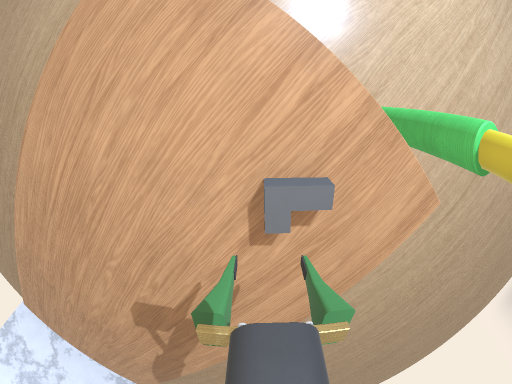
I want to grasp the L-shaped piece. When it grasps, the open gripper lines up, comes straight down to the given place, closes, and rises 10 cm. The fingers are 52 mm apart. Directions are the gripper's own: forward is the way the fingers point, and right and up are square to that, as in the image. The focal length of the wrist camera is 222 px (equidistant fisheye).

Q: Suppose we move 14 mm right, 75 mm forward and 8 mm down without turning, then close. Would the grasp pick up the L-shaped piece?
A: Yes.

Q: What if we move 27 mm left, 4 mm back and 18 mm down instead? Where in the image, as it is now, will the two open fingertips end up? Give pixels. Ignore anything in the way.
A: (207, 277) and (267, 279)

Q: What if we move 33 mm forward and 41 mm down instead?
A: (241, 270) and (291, 270)
